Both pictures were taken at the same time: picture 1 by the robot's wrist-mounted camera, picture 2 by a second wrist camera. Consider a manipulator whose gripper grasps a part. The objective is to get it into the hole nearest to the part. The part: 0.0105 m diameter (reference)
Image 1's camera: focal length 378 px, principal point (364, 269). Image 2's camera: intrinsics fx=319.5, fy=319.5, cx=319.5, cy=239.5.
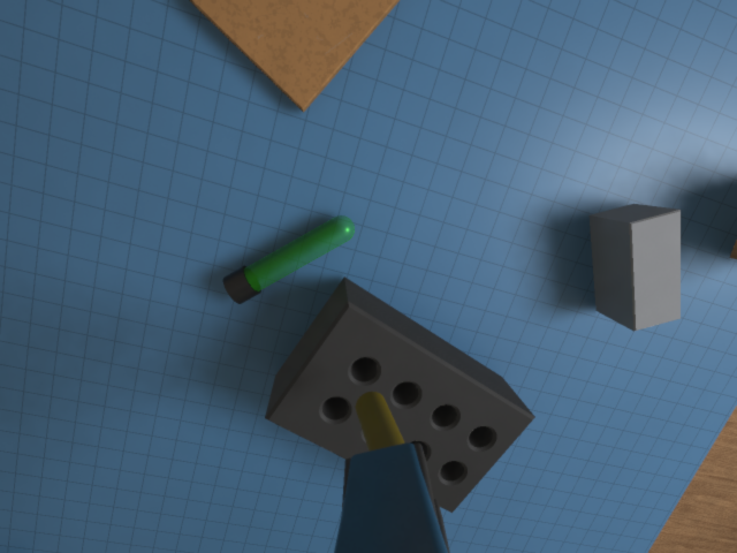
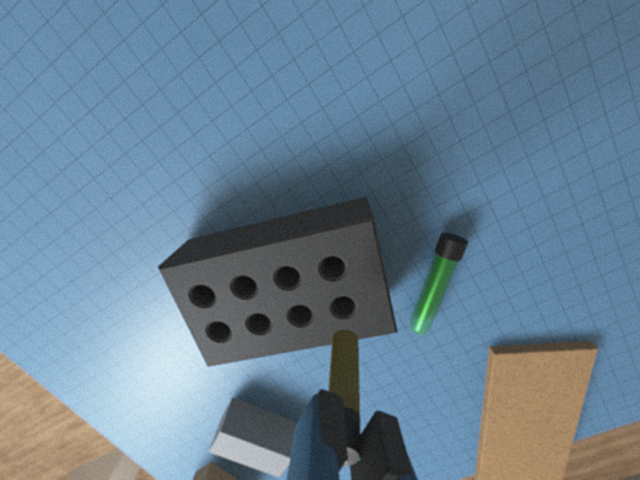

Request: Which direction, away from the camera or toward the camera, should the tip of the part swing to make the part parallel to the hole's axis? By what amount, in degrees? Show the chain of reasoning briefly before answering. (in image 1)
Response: Tip at (370, 404)
20 mm back along its center line: (385, 443)
If it were straight, that would be at (377, 446)
The difference has a component of 0.9 px toward the camera
At about 2.85 px/mm, that's 0.9 / 2.85 = 0.3 mm
Its back end leans asin(0.3 / 20) = 1° that way, so its tip points away from the camera
=> toward, 1°
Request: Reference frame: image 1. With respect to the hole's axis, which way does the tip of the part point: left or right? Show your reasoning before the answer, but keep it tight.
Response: Tip at (370, 404)
20 mm back along its center line: (385, 443)
If it were straight, that would be at (377, 446)
The difference has a component of 8.0 px right
At about 3.42 px/mm, that's 8.0 / 3.42 = 2.3 mm
Its back end leans asin(2.3 / 20) = 7° that way, so its tip points left
=> left
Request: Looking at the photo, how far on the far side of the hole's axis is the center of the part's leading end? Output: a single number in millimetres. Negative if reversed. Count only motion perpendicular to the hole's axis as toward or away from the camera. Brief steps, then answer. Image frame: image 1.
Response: Image 1: tip at (370, 404), hole at (364, 371)
Image 2: tip at (345, 338), hole at (343, 307)
Let g be the gap along the axis, d the offset away from image 1's camera, and s the offset to the right in image 1
s ≈ -0.1 mm
In image 1 it looks 11.2 mm out along the axis: 0.51 g + 0.86 d = 11.2
In image 2 it looks 12.2 mm out along the axis: 0.56 g - 0.48 d + 0.68 s = 12.2
Solving: g = 21.9 mm, d = 0.0 mm
=> 0.0
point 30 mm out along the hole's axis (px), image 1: (373, 419)
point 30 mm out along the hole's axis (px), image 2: (345, 353)
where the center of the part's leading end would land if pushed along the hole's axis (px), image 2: (343, 307)
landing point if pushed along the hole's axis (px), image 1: (364, 371)
